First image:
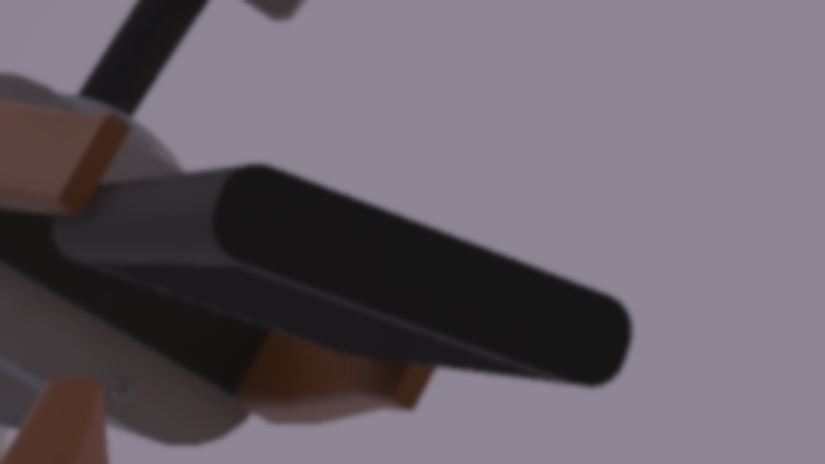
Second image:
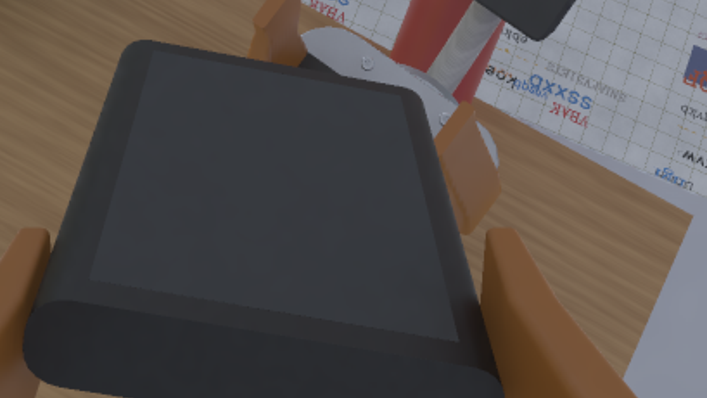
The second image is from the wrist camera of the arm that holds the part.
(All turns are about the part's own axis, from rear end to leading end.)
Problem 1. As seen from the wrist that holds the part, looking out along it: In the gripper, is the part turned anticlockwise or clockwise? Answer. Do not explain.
clockwise
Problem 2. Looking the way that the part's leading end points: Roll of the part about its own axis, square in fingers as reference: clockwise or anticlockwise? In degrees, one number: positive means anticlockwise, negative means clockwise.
-11
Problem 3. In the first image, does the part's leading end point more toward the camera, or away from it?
toward
